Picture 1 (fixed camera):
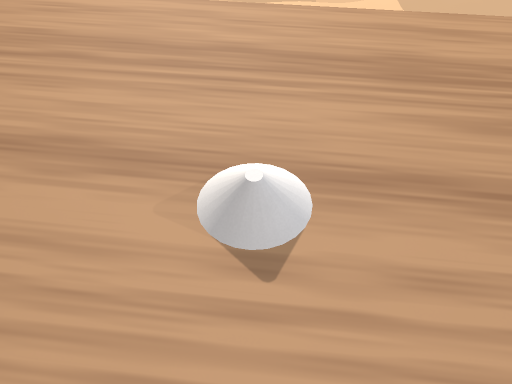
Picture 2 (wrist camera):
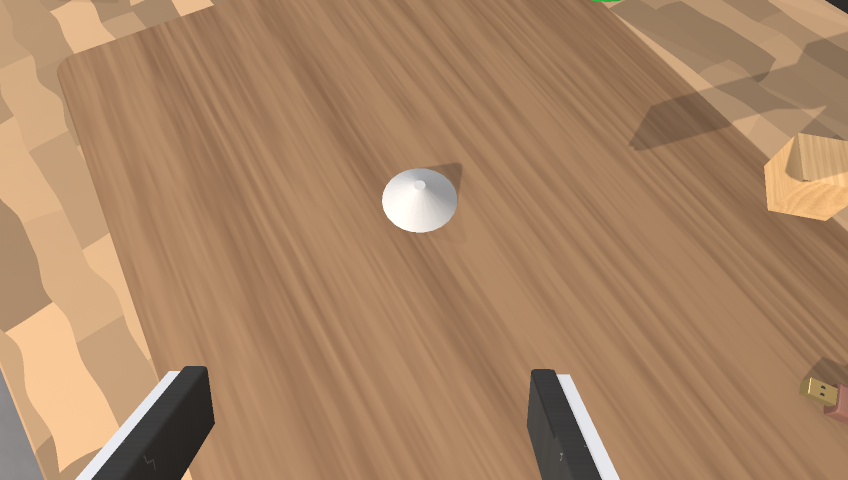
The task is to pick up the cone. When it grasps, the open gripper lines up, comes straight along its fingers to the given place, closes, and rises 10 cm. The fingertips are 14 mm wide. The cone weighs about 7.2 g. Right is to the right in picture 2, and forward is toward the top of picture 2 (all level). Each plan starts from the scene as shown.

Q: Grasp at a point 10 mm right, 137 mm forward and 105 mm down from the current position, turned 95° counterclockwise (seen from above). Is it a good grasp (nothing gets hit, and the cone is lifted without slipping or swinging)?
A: No.

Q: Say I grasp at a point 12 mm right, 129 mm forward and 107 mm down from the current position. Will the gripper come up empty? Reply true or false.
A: true

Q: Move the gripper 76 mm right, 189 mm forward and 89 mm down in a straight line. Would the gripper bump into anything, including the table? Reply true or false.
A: false
